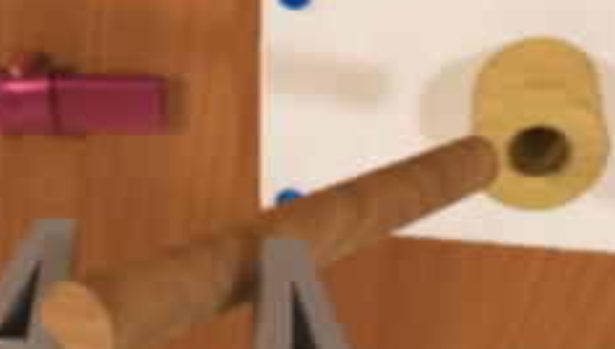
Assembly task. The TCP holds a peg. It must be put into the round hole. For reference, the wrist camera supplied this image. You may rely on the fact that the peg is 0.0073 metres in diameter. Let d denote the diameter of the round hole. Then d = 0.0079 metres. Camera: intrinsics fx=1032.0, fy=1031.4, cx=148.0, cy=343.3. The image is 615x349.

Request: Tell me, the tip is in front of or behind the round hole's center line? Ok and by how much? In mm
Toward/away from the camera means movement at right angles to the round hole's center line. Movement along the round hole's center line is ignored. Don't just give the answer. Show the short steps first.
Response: Tip at [475, 163], round hole at [537, 154]
Gap along the axis ≈ 14.7 mm
Pushed straight in, it lands at [477, 115]
Its miss has a component of 44.0 px toward the viewer
Scale that way ≈ 6.55 px/mm
Offset = 44.0 / 6.55 = 6.7 mm
Answer: In front, 6.7 mm

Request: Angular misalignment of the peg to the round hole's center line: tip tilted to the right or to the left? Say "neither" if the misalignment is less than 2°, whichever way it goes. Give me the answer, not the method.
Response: Right

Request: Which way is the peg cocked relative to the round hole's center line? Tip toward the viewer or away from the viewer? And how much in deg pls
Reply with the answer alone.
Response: Away, 18°

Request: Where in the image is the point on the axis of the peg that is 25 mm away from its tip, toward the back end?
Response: [388, 199]

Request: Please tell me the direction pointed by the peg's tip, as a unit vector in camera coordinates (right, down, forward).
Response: [0.62, -0.29, 0.73]

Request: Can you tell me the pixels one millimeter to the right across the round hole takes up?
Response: 7.6

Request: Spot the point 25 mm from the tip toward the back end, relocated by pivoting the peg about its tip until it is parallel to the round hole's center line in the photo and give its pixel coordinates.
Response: [470, 266]

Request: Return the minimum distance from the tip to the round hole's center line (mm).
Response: 10.4 mm
